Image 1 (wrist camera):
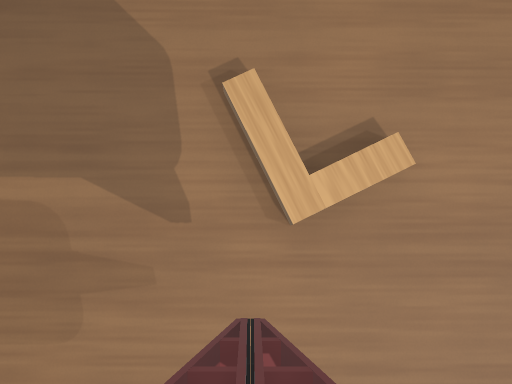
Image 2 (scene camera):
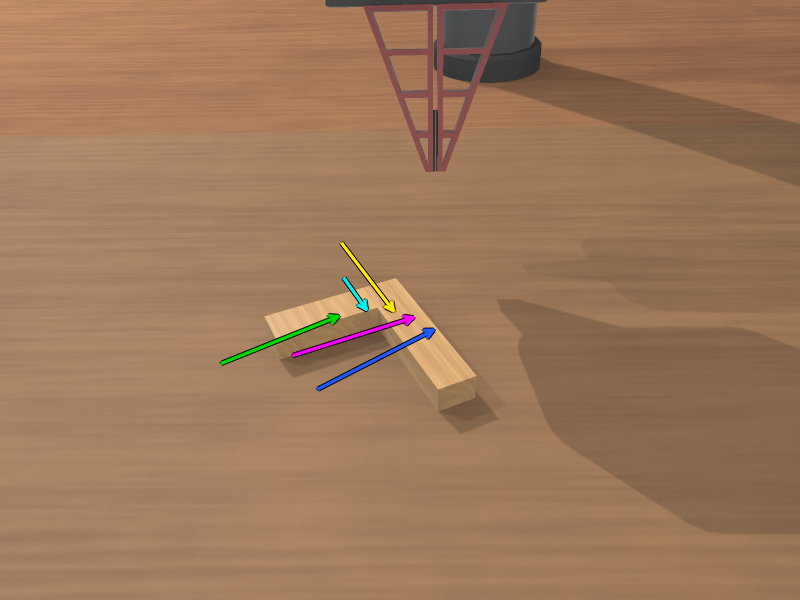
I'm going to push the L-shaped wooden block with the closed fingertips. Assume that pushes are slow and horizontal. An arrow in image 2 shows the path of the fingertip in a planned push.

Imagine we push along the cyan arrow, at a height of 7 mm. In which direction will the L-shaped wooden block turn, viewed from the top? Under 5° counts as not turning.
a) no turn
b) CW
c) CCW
a

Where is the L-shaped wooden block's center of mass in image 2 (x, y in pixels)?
[378, 332]
